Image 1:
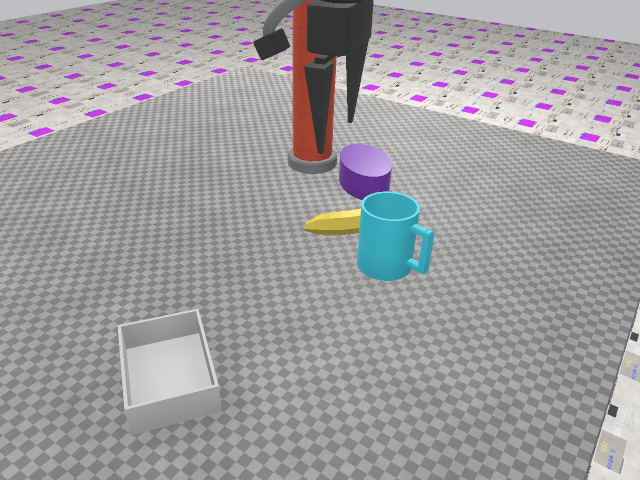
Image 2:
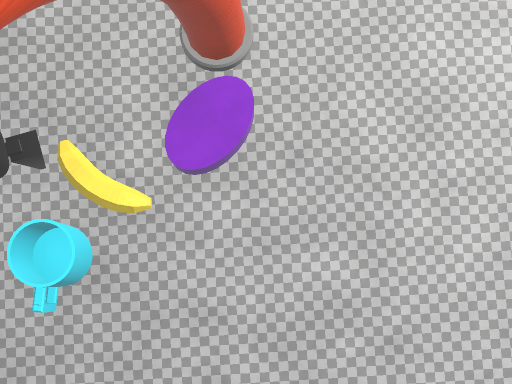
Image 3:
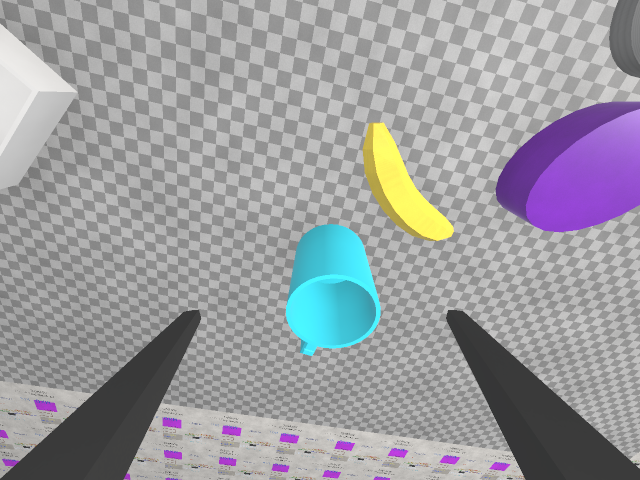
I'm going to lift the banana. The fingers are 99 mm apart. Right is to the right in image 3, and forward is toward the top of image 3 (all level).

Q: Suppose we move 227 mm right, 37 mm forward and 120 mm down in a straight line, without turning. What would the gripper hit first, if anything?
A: Nothing
